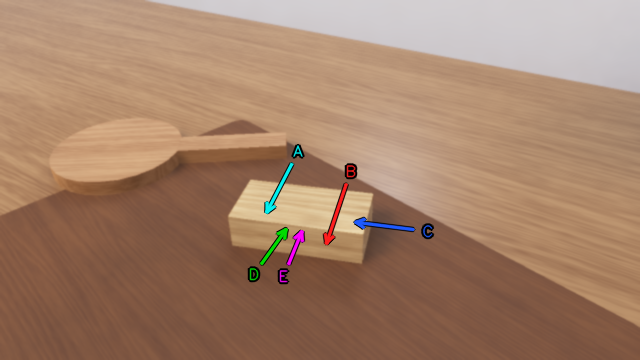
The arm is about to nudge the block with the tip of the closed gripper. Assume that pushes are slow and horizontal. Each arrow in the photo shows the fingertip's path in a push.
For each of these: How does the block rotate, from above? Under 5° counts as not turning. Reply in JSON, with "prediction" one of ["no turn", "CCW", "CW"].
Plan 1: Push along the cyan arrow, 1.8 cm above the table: {"prediction": "CCW"}
